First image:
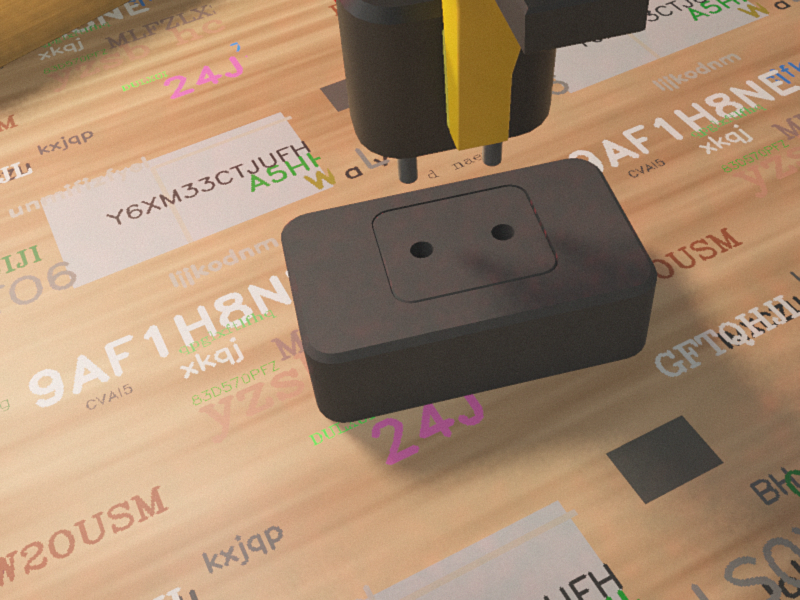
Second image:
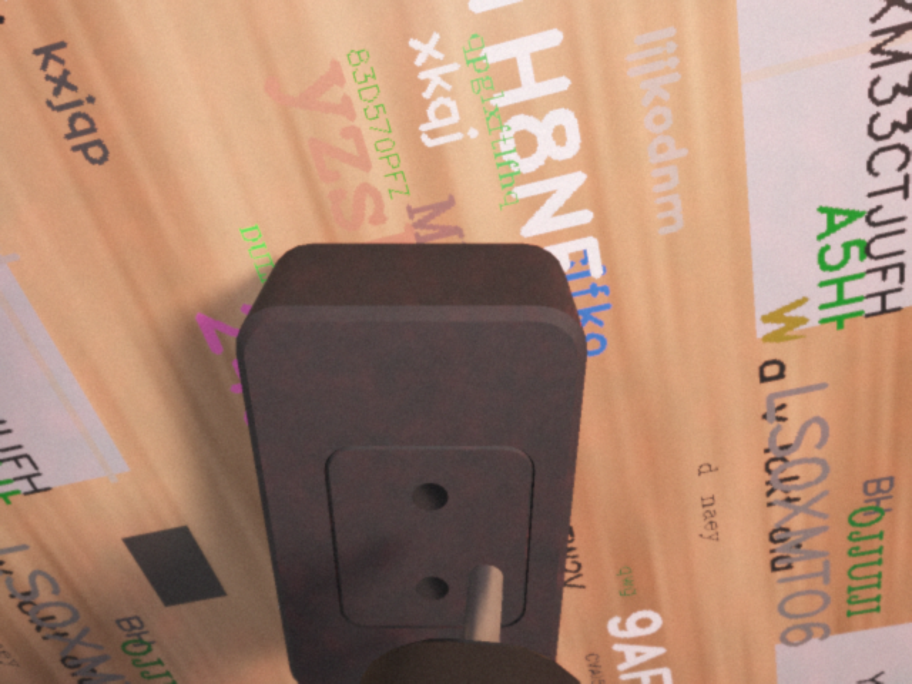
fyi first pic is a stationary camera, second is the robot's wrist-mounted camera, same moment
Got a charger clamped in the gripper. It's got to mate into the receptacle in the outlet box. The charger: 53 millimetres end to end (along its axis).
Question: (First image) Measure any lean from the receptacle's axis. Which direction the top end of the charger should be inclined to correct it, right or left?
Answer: It should be inclined to the left.

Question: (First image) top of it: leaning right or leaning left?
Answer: right

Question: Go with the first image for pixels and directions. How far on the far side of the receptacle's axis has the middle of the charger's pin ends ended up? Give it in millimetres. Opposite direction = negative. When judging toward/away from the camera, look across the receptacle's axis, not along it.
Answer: 7

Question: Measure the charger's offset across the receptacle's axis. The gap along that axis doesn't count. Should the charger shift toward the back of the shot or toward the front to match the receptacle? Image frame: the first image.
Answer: Toward the front

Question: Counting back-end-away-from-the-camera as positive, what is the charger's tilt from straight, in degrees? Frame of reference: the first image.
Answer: -6 degrees

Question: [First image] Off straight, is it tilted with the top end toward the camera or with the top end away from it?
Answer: Top toward

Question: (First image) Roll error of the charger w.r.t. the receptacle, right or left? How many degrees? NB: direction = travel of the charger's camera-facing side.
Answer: 0 degrees

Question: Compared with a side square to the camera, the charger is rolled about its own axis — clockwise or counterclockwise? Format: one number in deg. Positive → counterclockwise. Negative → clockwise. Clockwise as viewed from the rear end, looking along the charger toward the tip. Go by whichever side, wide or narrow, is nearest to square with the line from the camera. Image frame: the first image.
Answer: 14

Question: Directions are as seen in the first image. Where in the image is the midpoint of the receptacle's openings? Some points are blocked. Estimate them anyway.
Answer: x=462, y=240

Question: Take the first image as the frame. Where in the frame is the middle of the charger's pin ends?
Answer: x=450, y=169

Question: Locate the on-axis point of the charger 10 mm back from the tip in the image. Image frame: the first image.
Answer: x=449, y=136

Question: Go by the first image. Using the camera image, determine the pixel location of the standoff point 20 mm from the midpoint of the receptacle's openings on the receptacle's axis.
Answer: x=459, y=174

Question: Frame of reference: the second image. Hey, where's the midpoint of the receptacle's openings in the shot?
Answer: x=431, y=544

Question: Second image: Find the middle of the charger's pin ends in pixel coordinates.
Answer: x=485, y=624

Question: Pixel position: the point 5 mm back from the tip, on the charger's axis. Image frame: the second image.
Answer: x=482, y=656

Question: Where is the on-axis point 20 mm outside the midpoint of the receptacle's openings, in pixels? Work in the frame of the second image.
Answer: x=426, y=657

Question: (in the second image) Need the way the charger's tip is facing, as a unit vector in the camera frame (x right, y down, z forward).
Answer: [0.11, -0.49, 0.87]

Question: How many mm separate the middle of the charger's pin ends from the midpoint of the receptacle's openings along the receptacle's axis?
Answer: 15 mm

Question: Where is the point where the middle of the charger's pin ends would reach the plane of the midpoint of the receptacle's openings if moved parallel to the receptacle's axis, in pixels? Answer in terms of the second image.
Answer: x=481, y=543

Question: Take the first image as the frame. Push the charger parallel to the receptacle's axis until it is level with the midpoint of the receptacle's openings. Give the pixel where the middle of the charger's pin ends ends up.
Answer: x=452, y=218

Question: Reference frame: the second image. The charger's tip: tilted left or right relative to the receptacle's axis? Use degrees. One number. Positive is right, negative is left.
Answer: 6

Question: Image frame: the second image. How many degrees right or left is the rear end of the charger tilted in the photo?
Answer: 6° left.
